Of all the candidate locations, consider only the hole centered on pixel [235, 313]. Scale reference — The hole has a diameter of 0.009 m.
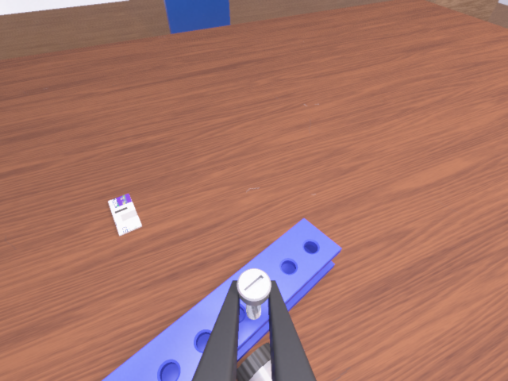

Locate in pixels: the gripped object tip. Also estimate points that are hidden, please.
(253, 312)
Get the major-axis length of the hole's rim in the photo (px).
17
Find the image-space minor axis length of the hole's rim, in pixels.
16
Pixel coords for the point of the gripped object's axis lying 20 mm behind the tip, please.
(253, 298)
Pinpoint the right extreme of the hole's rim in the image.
(244, 312)
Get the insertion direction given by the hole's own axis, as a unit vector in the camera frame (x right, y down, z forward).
[0.00, 0.67, 0.74]
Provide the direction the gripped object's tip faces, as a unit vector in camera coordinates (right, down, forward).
[-0.01, 0.67, 0.74]
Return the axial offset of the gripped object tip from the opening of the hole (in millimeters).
0.2
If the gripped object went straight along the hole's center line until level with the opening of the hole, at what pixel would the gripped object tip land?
(253, 312)
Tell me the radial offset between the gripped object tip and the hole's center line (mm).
9.5
